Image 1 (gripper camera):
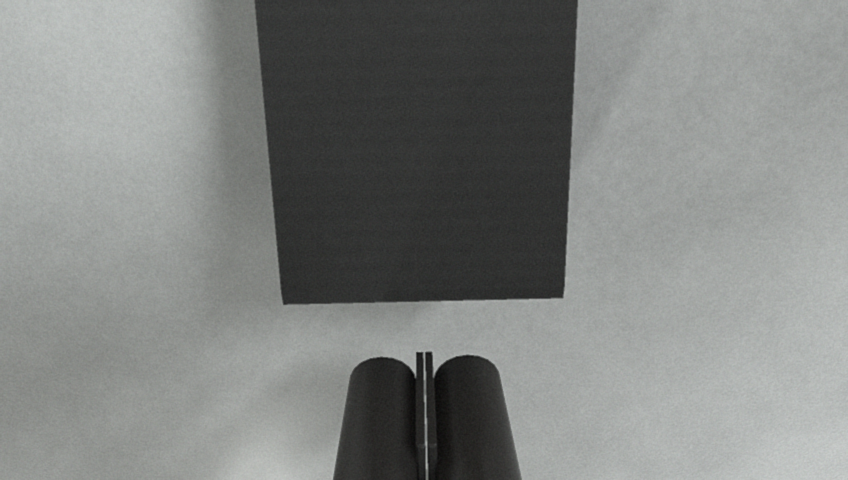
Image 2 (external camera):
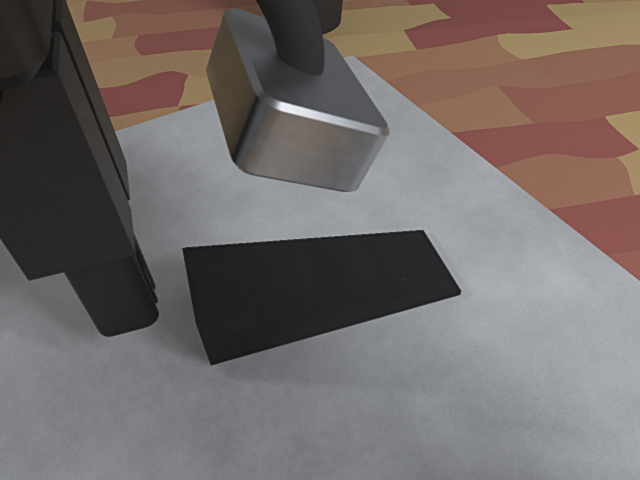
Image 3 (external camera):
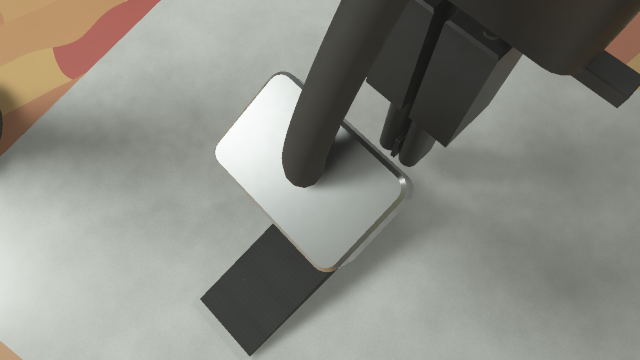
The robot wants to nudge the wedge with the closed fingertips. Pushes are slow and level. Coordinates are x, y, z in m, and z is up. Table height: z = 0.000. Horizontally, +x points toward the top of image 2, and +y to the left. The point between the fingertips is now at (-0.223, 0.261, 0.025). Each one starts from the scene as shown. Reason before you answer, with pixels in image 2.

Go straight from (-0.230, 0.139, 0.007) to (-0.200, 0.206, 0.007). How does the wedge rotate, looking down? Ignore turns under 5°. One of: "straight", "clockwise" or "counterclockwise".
Center of mass: (292, 288)
Path: (437, 343) to (276, 288)
The line of the push goes through the center of mass.
The fingertip meets that side 48° from head-on, so it slides along it, and the force ends up right of the center of mass.
That turns it counterclockwise.
Answer: counterclockwise

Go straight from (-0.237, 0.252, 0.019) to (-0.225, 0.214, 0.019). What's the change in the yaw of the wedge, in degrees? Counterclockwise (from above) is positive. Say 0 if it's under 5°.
Center of mass: (292, 288)
Path: (147, 346) to (249, 319)
Looking along the push, its line passes 0.016 m right of the center of mass.
Pushing on the right turns it counterclockwise.
Answer: 8
